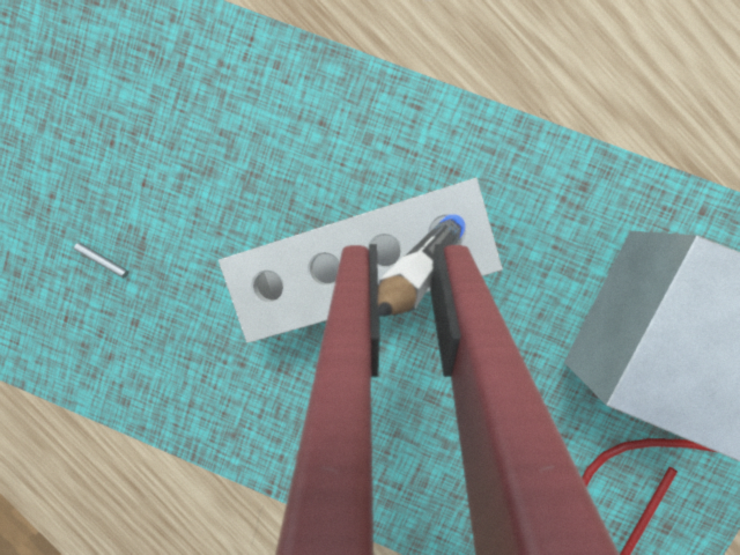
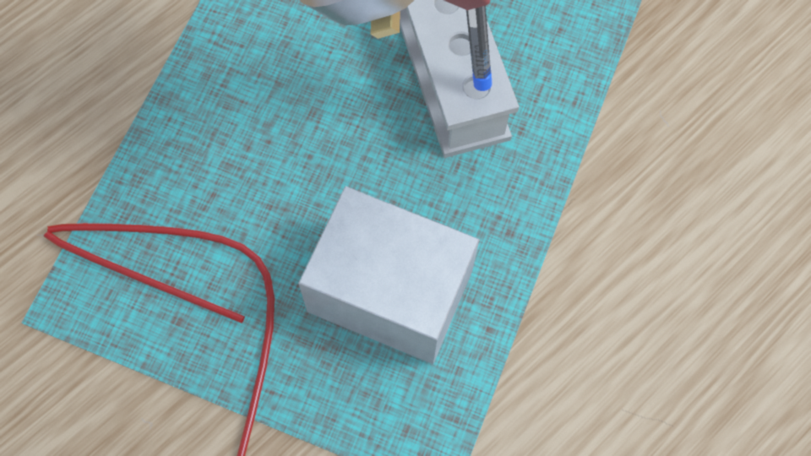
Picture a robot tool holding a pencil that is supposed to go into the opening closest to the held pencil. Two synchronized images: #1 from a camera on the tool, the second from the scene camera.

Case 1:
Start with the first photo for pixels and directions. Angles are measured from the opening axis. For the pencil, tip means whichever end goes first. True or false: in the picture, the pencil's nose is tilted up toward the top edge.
True

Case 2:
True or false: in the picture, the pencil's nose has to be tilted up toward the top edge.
False

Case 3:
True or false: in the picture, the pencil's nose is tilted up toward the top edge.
True

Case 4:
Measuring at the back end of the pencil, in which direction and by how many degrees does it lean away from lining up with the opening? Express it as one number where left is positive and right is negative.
+11°

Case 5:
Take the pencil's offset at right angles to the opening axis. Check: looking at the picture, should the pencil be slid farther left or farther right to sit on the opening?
Farther left

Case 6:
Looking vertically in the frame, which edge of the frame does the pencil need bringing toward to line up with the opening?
The bottom edge
